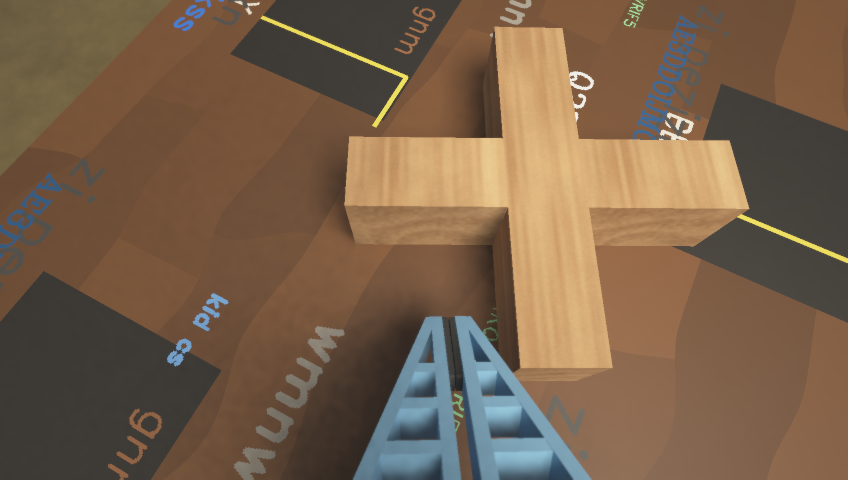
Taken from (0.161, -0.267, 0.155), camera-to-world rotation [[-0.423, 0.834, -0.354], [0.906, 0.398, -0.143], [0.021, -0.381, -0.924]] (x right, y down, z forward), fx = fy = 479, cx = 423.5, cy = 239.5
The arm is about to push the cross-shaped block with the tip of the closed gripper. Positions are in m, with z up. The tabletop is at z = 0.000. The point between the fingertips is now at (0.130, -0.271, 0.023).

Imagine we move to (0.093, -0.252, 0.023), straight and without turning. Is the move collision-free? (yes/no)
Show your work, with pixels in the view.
Path of the gripper's tip: (448, 323) to (558, 239)
Height above the table: 0.023 m to 0.023 m
After 0.010 m, a finger hits the cross-shaped block at (518, 340).
Answer: no
